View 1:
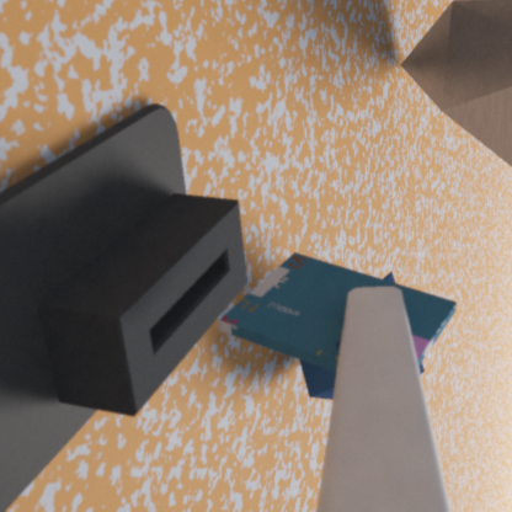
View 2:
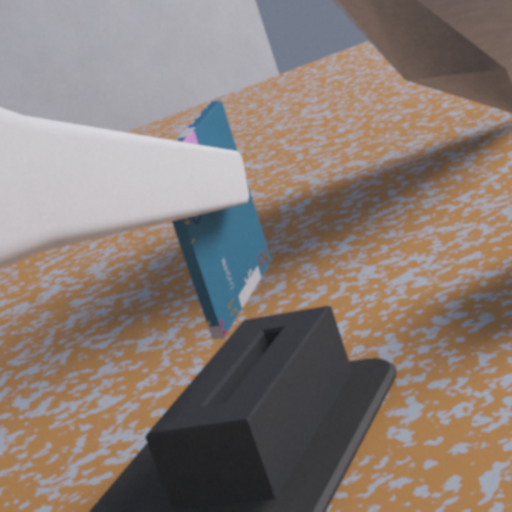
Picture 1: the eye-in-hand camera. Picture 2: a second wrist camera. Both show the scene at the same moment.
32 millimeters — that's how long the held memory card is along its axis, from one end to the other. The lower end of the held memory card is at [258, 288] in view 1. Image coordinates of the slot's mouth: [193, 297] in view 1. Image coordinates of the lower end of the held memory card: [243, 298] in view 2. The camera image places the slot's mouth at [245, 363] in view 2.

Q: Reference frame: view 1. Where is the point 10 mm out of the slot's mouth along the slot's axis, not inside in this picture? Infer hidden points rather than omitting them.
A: [247, 305]
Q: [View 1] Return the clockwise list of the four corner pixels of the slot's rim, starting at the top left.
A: [226, 252], [228, 269], [154, 350], [151, 331]
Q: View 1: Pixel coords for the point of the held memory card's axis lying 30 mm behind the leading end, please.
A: [419, 341]
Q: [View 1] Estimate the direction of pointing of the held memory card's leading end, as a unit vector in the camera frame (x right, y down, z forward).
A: [-0.91, -0.23, 0.36]
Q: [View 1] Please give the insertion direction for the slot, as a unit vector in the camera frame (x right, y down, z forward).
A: [-0.96, -0.08, 0.28]
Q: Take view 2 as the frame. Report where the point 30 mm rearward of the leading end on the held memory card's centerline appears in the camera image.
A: [192, 141]
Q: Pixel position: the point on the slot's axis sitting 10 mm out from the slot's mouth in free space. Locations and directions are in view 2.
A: [226, 310]
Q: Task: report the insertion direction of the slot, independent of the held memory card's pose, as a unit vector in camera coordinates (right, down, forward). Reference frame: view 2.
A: [0.27, 0.93, 0.24]
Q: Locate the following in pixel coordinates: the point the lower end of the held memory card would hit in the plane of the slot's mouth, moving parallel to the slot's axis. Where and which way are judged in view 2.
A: [260, 346]
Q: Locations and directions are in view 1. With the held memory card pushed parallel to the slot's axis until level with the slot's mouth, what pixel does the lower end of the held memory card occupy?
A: [210, 281]
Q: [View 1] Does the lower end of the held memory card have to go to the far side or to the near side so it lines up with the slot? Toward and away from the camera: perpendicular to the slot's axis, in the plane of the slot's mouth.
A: near side
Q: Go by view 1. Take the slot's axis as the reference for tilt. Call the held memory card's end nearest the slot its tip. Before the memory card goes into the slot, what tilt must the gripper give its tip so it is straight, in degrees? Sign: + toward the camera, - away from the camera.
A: +4°
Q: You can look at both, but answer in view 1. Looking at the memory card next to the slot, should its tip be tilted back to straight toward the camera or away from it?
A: Its tip should be tilted back toward the camera.
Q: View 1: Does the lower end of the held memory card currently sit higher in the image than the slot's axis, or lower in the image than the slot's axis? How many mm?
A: higher, 3.1 mm
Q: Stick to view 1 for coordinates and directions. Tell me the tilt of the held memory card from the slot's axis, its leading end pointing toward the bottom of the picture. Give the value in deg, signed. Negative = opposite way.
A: -9
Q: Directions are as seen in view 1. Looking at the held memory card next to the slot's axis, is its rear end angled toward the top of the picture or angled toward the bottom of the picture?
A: down
